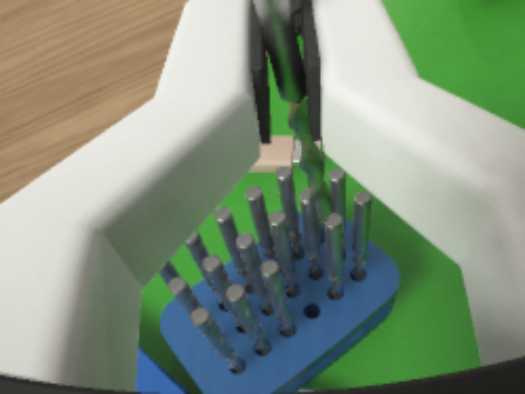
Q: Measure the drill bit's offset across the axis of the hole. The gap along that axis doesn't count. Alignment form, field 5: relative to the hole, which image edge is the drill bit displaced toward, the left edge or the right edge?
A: Right edge
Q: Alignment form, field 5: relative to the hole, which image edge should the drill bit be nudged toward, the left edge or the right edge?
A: Left edge
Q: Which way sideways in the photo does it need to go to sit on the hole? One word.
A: left
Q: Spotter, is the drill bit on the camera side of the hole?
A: Yes
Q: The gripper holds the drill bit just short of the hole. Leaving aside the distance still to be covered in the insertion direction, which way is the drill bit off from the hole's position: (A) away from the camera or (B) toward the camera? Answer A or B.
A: B
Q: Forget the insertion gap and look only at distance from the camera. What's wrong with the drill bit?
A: Too close to the camera.
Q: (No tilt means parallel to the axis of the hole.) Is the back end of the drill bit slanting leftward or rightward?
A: It slants leftward.
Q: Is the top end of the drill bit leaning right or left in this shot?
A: Left.
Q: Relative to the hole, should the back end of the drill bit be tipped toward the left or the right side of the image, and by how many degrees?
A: Toward the right side, 5 degrees
